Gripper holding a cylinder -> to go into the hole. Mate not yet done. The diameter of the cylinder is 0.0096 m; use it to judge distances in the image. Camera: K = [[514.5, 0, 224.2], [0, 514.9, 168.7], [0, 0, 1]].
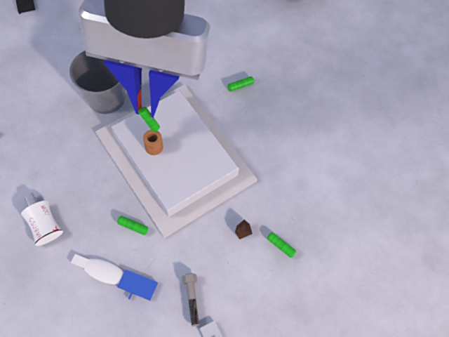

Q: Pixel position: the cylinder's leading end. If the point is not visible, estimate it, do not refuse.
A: [156, 128]

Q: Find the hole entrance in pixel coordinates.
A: [152, 137]

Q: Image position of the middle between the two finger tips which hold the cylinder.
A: [146, 112]

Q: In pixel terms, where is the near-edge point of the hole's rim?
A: [153, 141]

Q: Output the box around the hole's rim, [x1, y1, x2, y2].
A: [147, 133, 157, 142]

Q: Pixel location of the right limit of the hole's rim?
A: [157, 136]

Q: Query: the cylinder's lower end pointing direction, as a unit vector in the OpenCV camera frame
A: [0.32, 0.50, 0.80]

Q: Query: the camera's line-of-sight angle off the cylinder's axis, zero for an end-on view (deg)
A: 44.5

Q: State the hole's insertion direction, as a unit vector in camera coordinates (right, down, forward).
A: [-0.04, 0.44, 0.90]

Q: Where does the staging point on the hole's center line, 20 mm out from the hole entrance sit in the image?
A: [150, 127]

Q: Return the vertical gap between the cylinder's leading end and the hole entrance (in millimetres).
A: 1.4

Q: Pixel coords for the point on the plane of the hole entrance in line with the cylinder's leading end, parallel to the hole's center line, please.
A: [156, 129]

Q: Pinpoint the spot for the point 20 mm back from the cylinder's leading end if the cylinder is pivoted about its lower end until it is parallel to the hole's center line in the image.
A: [154, 118]

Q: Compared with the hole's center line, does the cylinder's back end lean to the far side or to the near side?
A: far side

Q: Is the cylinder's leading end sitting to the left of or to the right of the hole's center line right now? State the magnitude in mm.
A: 5.2 mm right

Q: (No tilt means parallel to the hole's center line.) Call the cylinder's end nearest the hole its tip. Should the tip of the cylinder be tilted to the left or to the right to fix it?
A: The tip should be tilted to the left.

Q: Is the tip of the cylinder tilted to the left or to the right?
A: The tip is tilted to the right.

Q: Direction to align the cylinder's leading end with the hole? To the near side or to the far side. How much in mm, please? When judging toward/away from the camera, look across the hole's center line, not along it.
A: 8.8 mm to the near side

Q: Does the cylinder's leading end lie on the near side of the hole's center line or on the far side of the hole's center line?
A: far side

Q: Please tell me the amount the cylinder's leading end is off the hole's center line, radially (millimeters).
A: 10.2
